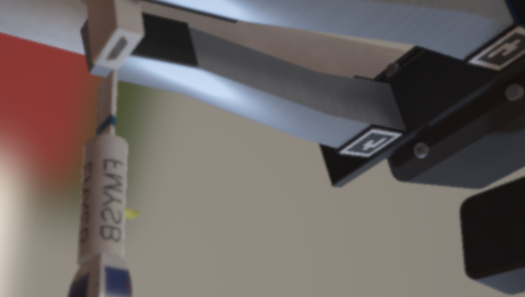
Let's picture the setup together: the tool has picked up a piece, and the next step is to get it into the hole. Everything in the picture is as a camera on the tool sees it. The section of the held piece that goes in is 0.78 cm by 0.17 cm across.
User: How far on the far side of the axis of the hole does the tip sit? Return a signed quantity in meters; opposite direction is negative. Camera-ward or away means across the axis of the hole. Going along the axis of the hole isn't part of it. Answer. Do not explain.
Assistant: 0.005
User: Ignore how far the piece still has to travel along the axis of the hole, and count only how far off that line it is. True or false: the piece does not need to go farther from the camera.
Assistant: True
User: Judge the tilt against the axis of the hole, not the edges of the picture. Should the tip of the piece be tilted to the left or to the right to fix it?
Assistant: The tip should be tilted to the left.
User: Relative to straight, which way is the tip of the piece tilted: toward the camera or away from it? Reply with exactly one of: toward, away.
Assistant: toward
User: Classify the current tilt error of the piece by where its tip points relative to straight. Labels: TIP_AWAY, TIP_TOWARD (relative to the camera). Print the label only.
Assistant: TIP_TOWARD
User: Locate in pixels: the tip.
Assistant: [109, 78]
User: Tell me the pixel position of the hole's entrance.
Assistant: [117, 49]
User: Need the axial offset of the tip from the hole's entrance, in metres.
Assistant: 0.003 m
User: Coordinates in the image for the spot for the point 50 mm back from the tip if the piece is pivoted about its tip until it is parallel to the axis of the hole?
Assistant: [131, 281]
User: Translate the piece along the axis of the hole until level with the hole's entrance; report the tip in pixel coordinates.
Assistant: [107, 66]
